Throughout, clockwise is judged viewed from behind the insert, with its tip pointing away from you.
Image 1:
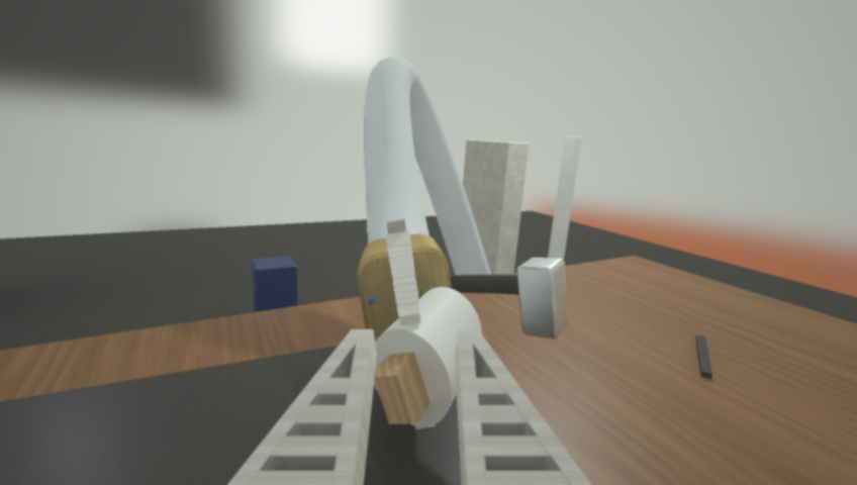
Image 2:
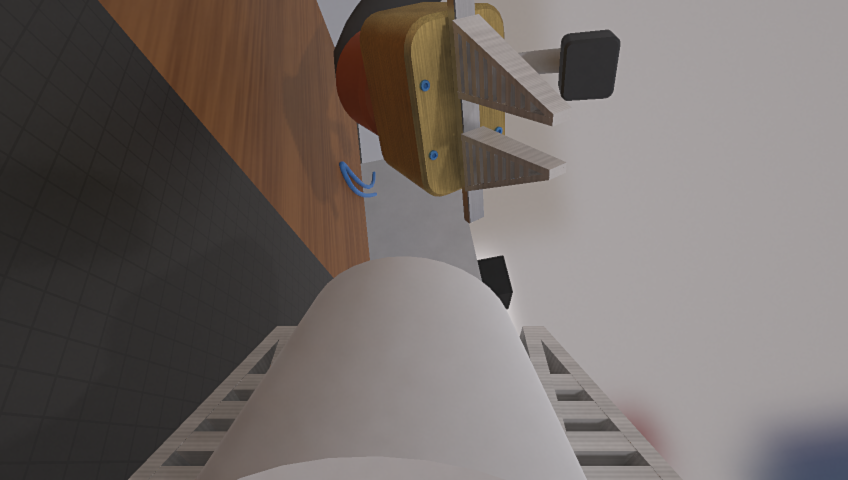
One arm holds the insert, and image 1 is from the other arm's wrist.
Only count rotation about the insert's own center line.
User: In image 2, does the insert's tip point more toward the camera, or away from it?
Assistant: away
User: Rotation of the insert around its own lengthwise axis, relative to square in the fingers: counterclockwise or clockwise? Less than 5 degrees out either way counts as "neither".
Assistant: clockwise
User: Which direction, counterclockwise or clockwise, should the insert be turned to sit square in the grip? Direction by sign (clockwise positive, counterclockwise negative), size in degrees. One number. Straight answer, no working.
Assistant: -10
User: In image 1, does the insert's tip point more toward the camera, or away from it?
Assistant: toward
